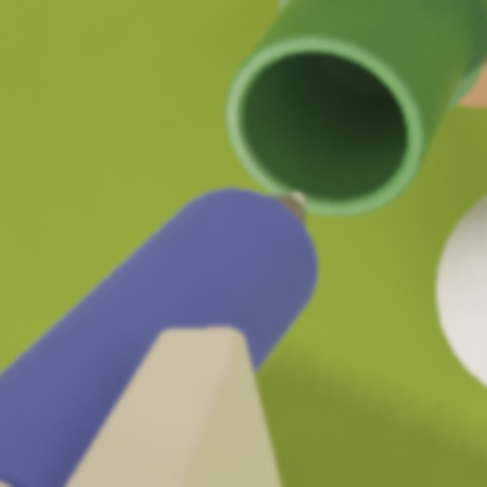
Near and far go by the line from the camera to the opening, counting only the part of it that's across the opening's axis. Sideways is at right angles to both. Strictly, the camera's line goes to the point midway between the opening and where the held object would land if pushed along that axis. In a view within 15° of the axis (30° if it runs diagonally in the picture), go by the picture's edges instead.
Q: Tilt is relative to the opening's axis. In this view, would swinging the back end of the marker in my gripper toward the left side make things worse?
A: Yes
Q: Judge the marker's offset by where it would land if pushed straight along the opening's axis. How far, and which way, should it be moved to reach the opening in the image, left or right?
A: 1.3 mm left
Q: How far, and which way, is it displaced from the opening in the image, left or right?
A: 1.3 mm right
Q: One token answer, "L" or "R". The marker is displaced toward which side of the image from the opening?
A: R
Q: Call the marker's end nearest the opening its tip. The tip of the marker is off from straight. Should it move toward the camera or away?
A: toward
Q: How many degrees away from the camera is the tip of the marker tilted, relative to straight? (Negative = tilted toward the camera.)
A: 9°
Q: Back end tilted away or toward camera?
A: toward
